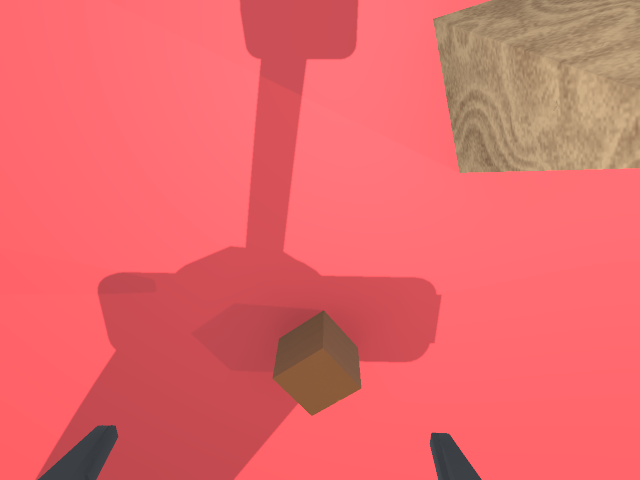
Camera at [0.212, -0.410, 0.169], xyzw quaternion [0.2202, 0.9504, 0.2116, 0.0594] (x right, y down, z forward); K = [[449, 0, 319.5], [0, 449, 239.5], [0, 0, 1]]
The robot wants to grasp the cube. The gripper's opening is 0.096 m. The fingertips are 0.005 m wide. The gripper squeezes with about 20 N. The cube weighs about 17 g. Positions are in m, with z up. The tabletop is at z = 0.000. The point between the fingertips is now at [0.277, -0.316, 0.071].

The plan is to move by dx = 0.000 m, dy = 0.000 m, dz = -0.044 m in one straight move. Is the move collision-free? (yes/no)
yes

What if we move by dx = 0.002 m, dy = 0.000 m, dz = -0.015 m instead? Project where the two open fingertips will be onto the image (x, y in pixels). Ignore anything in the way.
[131, 394] and [414, 400]

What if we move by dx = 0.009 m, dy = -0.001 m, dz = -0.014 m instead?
[111, 403] and [395, 409]

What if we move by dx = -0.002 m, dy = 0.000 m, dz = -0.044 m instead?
[168, 339] and [411, 343]
